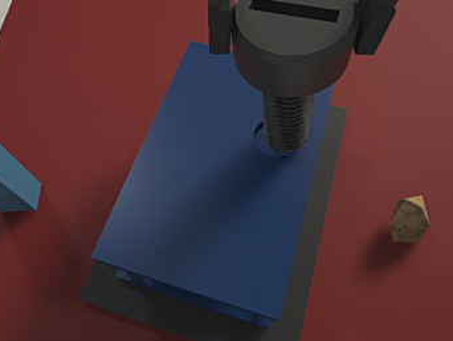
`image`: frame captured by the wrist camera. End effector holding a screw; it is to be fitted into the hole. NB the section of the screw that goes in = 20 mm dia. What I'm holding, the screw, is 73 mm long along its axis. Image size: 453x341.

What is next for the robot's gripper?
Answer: Swing the screw's upper end 5° right, pivoting on its tip. Move the screw 4.0 mm left and 1.6 mm closer to the camera. Then push it straight in.
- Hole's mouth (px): [276, 136]
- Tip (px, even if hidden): [285, 133]
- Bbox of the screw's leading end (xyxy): [265, 116, 306, 151]
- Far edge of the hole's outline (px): [280, 118]
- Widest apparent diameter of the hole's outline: 45 px
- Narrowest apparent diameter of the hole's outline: 38 px
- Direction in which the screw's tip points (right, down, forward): [0.12, 0.45, 0.88]
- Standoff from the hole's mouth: 1.7 mm
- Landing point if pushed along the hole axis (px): [285, 135]
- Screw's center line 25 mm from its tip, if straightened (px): [293, 101]
